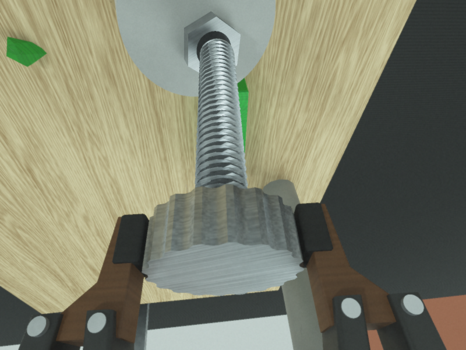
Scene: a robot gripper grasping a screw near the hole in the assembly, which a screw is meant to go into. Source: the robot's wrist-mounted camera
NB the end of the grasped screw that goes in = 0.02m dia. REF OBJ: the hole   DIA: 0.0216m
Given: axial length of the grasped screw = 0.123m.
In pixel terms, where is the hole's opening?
(214, 50)
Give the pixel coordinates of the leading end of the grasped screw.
(217, 54)
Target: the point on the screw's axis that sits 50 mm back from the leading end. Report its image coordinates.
(218, 113)
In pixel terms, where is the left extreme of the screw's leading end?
(201, 54)
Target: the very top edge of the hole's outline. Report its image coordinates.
(213, 31)
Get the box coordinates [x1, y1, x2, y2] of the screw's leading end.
[201, 39, 232, 69]
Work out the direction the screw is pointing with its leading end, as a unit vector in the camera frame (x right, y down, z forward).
[-0.04, -0.80, 0.60]
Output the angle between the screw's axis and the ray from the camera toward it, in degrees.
30°
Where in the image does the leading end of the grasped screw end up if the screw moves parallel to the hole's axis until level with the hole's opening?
(212, 48)
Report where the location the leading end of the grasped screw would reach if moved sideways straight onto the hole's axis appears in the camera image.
(219, 56)
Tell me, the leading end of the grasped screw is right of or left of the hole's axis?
Left
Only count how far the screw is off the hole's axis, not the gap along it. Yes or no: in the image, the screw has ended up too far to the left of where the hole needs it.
Yes
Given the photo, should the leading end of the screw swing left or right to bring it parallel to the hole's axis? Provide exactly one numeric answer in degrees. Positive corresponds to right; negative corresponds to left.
-16
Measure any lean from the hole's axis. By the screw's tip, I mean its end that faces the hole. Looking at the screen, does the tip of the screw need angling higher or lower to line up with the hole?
Lower
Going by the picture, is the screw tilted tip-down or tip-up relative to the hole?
tip-up
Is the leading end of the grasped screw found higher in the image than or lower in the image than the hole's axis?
Higher
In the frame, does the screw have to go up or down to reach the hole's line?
It has to go down in the frame.
